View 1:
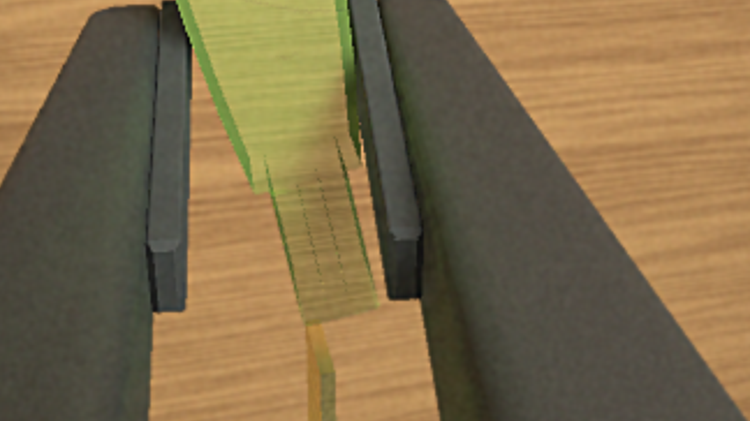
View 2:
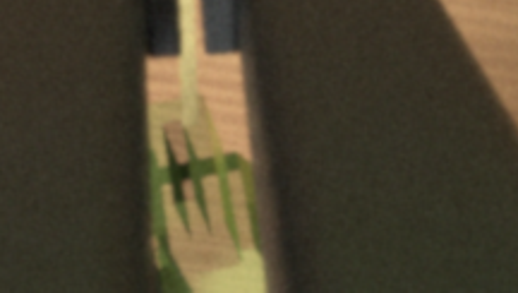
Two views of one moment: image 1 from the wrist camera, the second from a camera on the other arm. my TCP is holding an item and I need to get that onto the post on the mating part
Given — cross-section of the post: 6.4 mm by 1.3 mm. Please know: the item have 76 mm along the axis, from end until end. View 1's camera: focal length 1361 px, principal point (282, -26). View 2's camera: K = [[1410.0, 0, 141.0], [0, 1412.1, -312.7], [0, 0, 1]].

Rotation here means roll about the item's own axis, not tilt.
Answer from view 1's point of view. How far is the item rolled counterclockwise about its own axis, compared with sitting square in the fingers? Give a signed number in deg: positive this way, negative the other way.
2
